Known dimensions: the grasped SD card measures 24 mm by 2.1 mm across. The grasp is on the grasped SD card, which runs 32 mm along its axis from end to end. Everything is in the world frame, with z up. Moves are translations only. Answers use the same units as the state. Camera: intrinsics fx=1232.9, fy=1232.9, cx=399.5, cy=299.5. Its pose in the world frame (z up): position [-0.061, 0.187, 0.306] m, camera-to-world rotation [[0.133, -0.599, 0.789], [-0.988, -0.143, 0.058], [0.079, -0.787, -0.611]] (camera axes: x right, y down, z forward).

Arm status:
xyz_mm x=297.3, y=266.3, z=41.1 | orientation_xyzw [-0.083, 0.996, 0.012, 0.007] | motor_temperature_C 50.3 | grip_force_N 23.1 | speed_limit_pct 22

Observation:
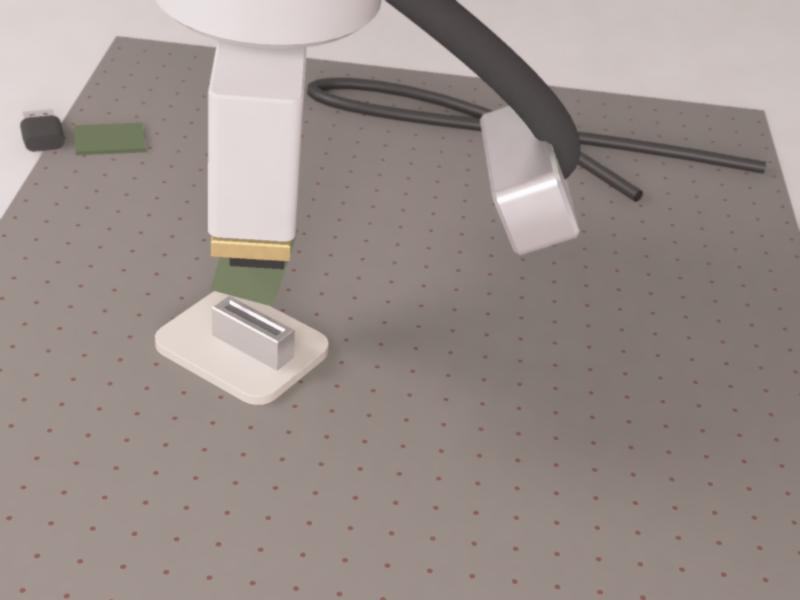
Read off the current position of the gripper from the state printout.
x=297.3, y=266.3, z=41.1

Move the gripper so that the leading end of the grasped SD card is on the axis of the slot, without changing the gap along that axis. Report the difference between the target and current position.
x=-3.9, y=-5.1, z=0.0

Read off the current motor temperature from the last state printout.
50.3 C

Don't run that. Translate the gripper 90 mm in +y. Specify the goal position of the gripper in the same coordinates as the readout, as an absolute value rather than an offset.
x=297.3, y=356.3, z=41.1
